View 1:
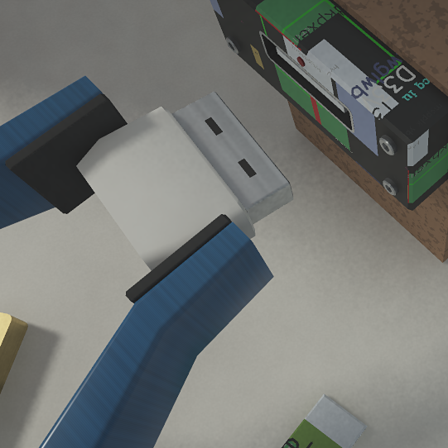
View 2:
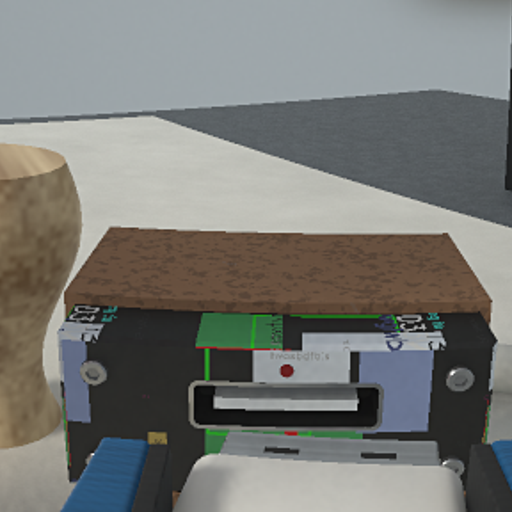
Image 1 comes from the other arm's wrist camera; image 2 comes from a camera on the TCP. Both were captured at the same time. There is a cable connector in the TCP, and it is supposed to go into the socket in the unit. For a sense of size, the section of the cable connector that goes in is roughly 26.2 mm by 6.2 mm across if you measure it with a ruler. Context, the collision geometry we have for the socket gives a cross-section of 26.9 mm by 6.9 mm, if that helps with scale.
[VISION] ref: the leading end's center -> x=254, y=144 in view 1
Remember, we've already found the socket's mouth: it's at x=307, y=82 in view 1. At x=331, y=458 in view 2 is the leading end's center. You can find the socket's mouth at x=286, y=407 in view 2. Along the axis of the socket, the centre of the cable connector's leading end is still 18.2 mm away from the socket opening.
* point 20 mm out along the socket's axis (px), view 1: x=232, y=140
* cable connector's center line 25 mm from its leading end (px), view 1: x=139, y=210
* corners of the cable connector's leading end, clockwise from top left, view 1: x=214, y=89, x=290, y=182, x=294, y=200, x=222, y=110
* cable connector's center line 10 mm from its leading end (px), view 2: x=325, y=496
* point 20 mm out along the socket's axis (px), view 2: x=286, y=480
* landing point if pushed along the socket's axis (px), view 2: x=324, y=393
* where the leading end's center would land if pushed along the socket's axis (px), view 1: x=323, y=90

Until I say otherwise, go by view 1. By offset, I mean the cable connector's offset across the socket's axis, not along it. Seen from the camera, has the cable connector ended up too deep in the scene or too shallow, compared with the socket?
Too shallow

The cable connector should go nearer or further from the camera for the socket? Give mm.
Further, 5.2 mm.

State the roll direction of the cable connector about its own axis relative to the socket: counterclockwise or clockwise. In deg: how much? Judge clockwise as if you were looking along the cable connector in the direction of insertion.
0°

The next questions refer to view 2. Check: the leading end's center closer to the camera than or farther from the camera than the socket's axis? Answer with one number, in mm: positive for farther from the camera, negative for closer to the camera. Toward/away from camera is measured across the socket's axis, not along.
-2.0

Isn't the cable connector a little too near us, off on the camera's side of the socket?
Yes
